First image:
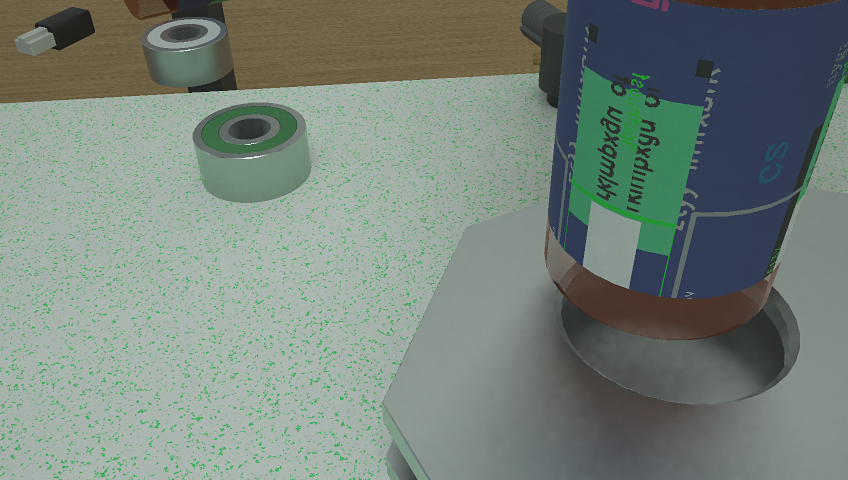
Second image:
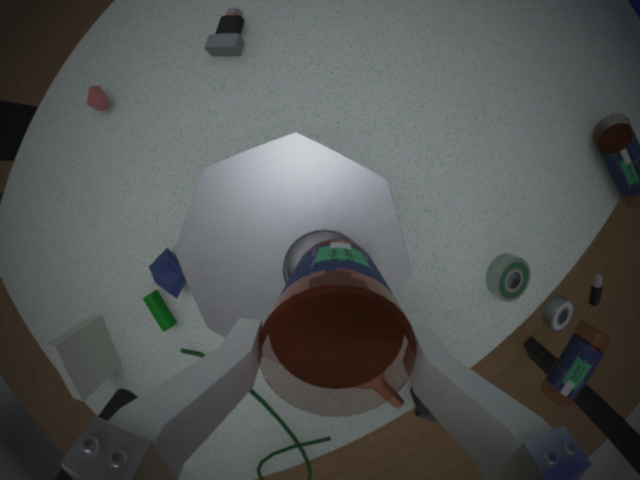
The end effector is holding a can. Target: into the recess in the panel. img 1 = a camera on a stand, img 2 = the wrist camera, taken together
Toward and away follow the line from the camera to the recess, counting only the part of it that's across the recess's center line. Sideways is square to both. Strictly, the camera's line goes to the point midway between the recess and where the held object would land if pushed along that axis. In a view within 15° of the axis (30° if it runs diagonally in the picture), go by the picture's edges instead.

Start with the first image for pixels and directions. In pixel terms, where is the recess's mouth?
[673, 313]

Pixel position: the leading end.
[654, 263]

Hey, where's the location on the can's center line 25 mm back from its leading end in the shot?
[670, 188]

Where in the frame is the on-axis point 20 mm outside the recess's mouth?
[686, 254]

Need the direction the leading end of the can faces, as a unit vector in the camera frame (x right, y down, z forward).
[0.03, 0.76, 0.65]

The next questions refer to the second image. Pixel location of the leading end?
[336, 279]

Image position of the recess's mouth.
[324, 271]

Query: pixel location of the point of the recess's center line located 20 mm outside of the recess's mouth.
[324, 280]

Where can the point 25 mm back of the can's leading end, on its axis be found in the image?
[336, 290]

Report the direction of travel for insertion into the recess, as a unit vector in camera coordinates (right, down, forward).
[0.03, -0.19, 0.98]

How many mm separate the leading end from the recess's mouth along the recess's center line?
11.8 mm

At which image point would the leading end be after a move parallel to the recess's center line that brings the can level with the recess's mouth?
[335, 274]

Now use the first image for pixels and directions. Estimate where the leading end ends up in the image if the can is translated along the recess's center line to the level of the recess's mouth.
[647, 297]

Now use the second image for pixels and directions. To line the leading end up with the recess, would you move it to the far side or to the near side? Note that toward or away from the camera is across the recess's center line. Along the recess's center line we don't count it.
near side

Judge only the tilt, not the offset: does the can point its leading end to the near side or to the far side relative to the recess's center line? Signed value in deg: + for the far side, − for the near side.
3

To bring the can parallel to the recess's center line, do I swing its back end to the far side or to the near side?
far side

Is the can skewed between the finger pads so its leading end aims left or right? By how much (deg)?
3° right

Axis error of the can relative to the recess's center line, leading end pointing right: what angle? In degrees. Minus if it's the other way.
1

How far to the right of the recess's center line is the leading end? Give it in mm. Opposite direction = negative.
8.2

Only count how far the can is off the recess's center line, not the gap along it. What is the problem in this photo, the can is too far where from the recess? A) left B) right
B

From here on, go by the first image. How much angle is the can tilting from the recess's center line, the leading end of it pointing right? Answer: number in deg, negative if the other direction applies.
-1
